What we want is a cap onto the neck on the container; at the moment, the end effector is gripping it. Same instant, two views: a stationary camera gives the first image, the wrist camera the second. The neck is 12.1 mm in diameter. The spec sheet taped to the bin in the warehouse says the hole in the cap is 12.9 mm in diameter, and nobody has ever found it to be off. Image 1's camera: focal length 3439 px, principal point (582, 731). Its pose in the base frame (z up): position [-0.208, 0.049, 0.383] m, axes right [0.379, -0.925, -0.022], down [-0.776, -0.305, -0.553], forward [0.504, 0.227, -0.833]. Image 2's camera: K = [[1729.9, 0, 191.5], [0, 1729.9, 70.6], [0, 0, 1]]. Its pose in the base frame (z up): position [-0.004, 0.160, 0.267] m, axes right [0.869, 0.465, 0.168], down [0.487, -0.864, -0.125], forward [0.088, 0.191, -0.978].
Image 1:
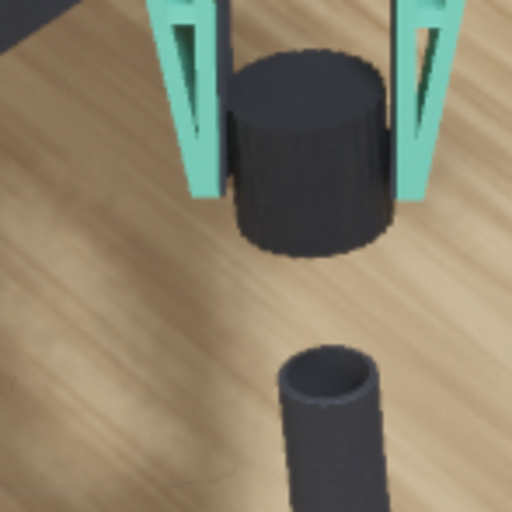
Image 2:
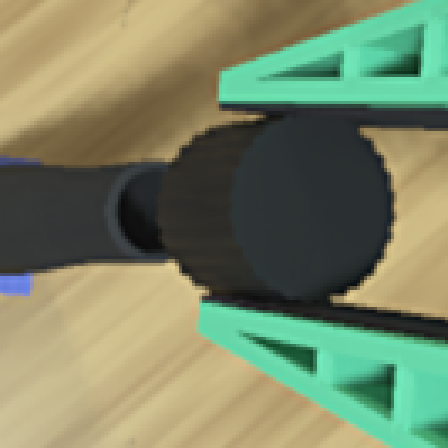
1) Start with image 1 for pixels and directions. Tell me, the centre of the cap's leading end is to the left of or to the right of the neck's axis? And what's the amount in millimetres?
right, 0.3 mm
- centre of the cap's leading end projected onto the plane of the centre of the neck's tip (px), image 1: (330, 375)
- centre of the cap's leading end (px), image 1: (316, 215)
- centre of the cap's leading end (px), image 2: (236, 210)
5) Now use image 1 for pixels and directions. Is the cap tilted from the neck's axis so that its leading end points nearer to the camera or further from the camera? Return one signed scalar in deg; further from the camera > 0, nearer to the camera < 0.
-1
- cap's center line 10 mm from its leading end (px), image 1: (308, 139)
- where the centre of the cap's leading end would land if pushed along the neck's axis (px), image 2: (151, 214)
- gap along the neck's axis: 22.2 mm
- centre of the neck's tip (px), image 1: (327, 373)
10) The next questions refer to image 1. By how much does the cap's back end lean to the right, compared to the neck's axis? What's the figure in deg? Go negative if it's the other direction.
0
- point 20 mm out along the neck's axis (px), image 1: (314, 229)
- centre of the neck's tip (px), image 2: (156, 211)
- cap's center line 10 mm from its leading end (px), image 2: (283, 208)
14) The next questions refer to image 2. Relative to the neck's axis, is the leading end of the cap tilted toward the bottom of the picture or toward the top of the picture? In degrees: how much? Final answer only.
0°
